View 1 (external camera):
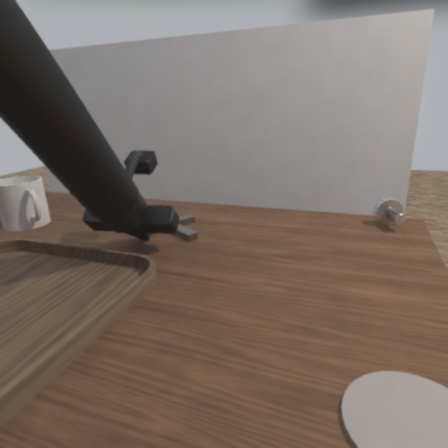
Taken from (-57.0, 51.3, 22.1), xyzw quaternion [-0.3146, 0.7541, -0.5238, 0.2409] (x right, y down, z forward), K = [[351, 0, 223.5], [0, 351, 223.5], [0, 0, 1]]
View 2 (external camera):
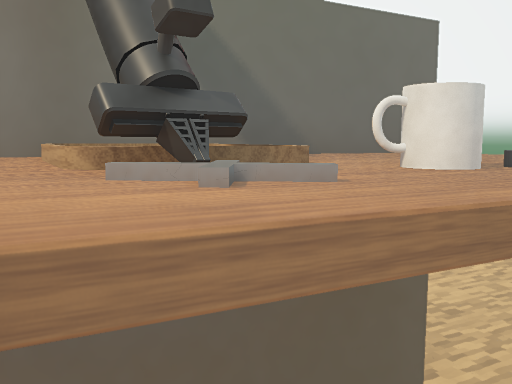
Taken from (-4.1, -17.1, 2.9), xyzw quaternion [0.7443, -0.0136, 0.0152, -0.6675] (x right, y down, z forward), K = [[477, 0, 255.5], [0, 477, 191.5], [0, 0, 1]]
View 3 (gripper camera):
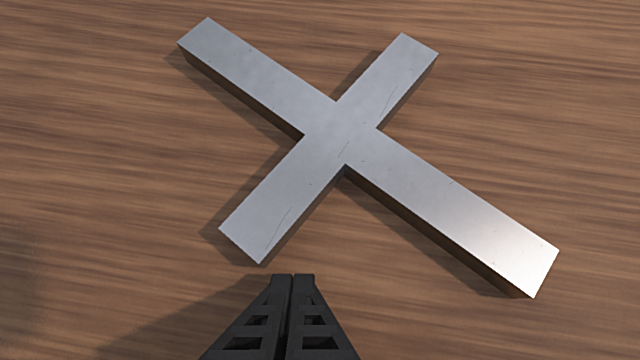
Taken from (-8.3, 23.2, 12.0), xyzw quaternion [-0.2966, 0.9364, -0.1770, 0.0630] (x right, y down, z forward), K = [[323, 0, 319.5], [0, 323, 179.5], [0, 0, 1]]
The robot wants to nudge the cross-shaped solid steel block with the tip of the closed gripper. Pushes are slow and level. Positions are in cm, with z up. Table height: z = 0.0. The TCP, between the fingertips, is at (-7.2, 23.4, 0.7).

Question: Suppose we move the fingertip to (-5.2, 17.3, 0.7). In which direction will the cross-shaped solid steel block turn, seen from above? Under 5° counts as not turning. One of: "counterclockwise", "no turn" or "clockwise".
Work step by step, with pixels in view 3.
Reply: The push goes from (294, 293) to (346, 129).
In view 3, it goes mostly up.
The center of mass is at (339, 139).
The push's line passes through the center of mass.
Pushing up, through the center of mass, slides it with almost no turn.
Answer: no turn

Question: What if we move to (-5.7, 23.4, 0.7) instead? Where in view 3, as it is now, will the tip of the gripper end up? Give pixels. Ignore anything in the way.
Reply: (260, 267)
